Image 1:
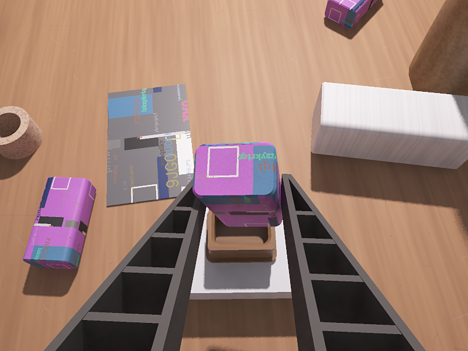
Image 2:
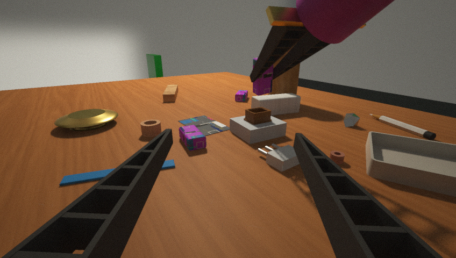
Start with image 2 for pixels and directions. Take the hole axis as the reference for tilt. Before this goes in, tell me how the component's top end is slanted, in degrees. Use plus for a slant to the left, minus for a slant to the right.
+1.7°
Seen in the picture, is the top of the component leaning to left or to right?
left
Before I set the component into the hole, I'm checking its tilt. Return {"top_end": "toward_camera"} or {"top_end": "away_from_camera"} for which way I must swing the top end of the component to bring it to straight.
{"top_end": "away_from_camera"}
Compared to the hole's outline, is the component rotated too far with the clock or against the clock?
with
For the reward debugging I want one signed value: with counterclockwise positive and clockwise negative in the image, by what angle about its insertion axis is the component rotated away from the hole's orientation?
-3.1°
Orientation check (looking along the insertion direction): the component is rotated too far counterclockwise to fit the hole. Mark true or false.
False
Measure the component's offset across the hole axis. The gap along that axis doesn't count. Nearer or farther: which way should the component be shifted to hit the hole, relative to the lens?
Nearer
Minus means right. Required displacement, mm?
4.3 mm
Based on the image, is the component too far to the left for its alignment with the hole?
No
